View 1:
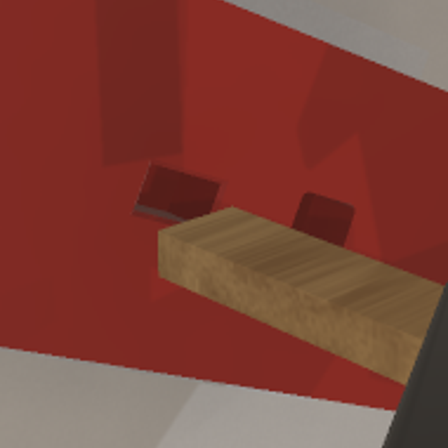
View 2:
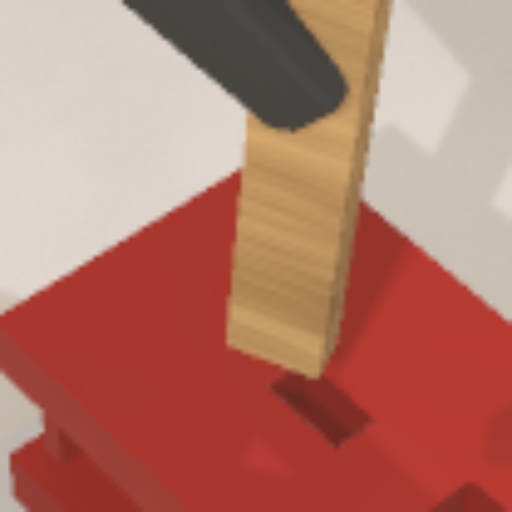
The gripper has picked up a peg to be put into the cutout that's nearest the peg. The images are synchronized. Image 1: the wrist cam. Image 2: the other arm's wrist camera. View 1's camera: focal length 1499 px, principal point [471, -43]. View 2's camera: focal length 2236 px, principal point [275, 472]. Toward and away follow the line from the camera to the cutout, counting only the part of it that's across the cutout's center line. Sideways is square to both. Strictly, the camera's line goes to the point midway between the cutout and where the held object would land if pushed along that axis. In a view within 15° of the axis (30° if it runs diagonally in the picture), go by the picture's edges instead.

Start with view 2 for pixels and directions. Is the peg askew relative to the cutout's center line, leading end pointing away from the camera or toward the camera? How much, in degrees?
away, 2°
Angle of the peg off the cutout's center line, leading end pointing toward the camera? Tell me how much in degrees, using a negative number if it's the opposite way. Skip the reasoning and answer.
-2
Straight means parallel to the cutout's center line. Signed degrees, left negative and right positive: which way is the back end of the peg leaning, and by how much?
+3°
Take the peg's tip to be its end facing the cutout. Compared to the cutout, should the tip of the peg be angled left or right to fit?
Right.
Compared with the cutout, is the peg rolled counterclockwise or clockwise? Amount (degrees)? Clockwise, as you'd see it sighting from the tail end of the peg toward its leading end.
counterclockwise, 26°
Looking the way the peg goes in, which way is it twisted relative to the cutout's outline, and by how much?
Counterclockwise, 26°
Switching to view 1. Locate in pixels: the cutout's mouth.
[181, 197]
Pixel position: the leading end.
[196, 240]
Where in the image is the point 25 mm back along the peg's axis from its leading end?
[370, 311]
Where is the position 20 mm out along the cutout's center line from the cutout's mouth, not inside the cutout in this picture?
[299, 246]
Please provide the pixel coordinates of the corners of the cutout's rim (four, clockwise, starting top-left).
[153, 164], [223, 184], [207, 229], [136, 211]
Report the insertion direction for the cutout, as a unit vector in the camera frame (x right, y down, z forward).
[-0.71, -0.13, 0.69]
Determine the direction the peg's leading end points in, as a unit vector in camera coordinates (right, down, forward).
[-0.76, -0.14, 0.64]
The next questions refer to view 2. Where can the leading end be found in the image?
[281, 344]
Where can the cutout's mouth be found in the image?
[321, 399]
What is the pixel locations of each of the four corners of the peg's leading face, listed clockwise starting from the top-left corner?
[245, 309], [336, 344], [317, 380], [225, 344]
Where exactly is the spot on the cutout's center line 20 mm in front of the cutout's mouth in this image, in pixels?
[330, 263]
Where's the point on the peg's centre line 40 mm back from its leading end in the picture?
[320, 43]
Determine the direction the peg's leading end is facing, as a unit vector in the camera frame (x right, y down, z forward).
[-0.08, 0.56, 0.82]
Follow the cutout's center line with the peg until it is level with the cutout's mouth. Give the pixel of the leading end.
[279, 397]
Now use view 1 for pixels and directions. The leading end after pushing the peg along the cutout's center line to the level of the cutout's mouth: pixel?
[150, 220]
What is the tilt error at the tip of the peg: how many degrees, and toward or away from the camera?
4° toward the camera
